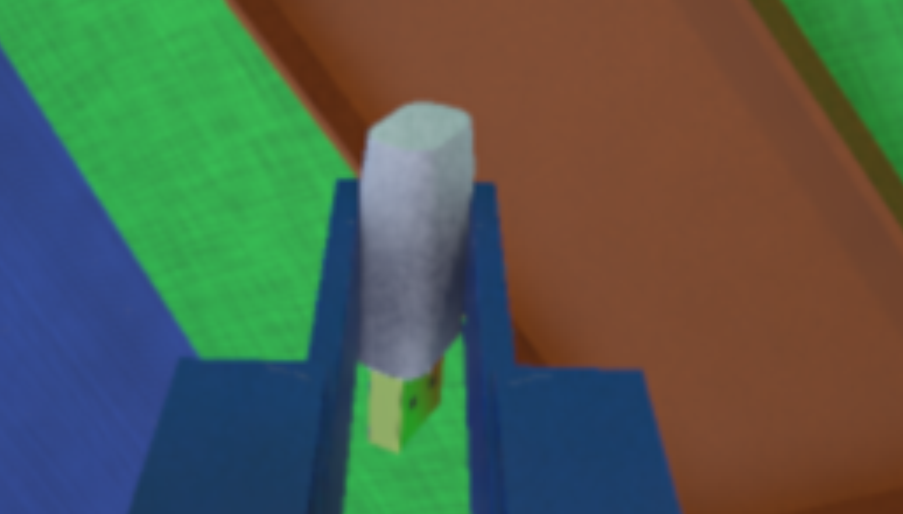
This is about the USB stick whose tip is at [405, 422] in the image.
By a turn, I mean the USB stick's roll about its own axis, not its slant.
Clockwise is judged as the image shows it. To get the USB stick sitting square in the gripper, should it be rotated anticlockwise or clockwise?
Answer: Anticlockwise
